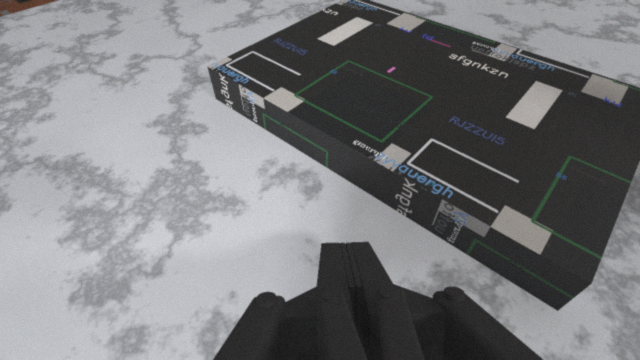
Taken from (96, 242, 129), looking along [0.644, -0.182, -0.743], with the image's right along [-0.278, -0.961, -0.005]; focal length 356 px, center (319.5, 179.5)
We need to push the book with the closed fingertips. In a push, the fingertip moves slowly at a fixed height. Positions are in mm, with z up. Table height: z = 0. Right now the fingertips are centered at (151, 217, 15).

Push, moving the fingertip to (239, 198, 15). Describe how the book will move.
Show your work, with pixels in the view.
The push goes from (345, 269) to (324, 112).
In the view, it goes mostly up.
The center of mass is at (419, 97). Projected to the push's height, it's at (421, 90).
The push's line passes left of the center of mass.
Pushing up, left of the center of mass, turns it clockwise.
Answer: It slides, and turns clockwise by about 15° (seen from above).
